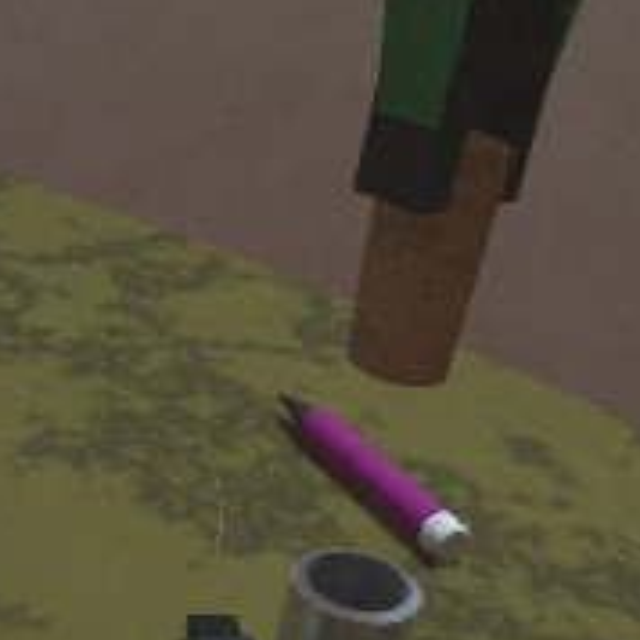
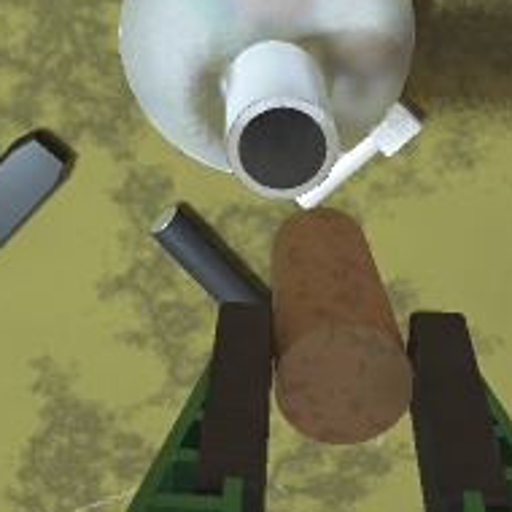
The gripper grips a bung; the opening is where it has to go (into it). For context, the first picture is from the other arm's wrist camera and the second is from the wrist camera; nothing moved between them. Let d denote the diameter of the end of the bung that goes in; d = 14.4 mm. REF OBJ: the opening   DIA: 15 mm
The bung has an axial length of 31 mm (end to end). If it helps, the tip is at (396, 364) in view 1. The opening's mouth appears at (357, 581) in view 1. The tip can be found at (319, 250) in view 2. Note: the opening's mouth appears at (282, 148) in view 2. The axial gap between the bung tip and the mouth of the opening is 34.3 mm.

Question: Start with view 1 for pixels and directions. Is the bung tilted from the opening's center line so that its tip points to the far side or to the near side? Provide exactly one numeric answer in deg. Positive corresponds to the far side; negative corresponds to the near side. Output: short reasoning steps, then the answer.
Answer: Tip at (396, 364)
20 mm back along its center line: (431, 217)
If it were straight, that would be at (431, 217)
The difference has a component of 0.0 px to the far side
At about 2.14 px/mm, that's 0.0 / 2.14 = 0.0 mm
Its rear end leans asin(0.0 / 20) = 0° that way
=> 0
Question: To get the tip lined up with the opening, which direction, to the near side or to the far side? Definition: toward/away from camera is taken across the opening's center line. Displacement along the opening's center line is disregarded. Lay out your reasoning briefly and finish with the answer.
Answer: View 1: tip at (396, 364), opening at (357, 581)
View 2: tip at (319, 250), opening at (282, 148)
Let g be the gap along the axis, d the offset away from view 1's camera, and s the offset to the right in view 1
s ≈ -1.8 mm
In view 1 it looks 28.0 mm out along the axis: 0.86 g + 0.52 d = 28.0
In view 2 it looks 3.1 mm across the axis (right is positive): -0.97 d - 0.25 s = 3.1
Solving: g = 34.2 mm, d = -2.7 mm
=> far side
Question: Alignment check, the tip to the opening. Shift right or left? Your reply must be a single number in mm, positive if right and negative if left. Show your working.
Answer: Tip at (396, 364), opening at (357, 581)
Gap along the axis ≈ 34.3 mm
Pushed straight in, it lands at (342, 588)
Its miss has a component of 13.1 px left
Scale that way ≈ 7.11 px/mm
Offset = 13.1 / 7.11 = 1.8 mm
=> 1.8
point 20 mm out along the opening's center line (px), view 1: (388, 457)
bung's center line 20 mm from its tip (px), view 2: (334, 331)
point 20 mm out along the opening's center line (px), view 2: (289, 200)
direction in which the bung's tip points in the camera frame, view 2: [0.00, -0.29, 0.96]
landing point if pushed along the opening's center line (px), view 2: (301, 152)
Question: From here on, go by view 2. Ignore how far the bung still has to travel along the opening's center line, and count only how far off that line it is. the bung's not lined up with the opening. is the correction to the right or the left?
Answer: to the left
